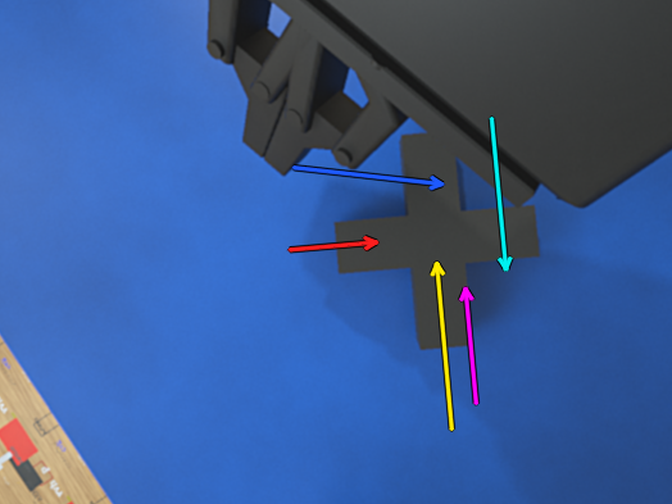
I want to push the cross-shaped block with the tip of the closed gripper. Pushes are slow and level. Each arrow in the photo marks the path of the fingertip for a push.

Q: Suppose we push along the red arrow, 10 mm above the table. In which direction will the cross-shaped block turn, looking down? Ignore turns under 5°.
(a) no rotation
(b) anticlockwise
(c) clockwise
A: a

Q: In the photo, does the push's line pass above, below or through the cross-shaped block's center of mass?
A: Through it

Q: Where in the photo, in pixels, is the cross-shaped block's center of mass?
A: [434, 238]

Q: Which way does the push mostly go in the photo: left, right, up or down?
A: right

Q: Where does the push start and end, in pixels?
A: From [290, 249] to [375, 242]
